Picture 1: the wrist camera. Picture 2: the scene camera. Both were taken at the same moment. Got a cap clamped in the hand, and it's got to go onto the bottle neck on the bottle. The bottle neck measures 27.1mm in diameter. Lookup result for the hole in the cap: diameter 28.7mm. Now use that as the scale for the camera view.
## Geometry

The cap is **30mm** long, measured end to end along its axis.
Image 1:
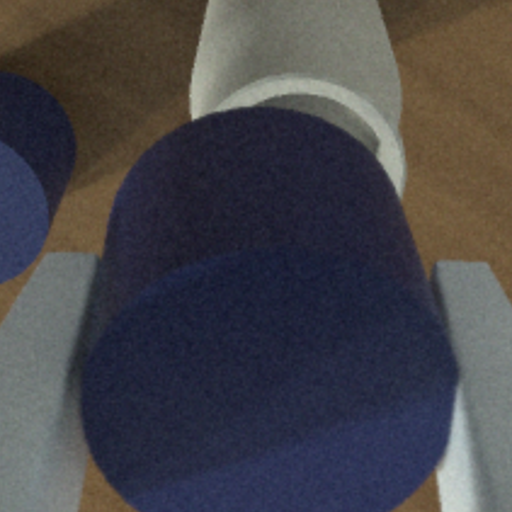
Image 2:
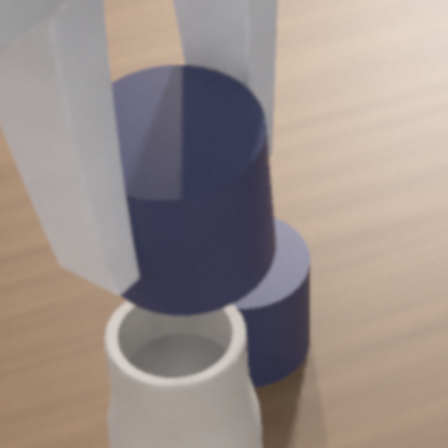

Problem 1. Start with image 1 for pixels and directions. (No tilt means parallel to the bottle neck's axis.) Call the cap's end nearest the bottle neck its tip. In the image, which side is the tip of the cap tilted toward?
Left

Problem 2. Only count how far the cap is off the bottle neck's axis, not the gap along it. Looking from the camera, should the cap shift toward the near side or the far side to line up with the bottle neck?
Far side

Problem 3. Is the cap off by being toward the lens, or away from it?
Toward the lens, 1.1 mm.
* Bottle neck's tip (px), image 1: [298, 176]
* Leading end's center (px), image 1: [256, 244]
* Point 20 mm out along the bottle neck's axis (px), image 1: [301, 255]
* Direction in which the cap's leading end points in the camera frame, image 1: [-0.05, -0.44, 0.90]
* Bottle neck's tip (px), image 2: [175, 333]
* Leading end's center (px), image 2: [188, 248]
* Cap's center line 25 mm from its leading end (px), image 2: [173, 150]
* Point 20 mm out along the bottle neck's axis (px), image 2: [167, 261]
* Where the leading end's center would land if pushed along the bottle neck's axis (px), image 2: [195, 320]
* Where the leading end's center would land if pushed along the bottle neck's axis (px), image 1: [259, 168]

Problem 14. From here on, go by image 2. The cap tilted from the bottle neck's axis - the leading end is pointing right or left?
Right

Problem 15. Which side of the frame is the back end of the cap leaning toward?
Left
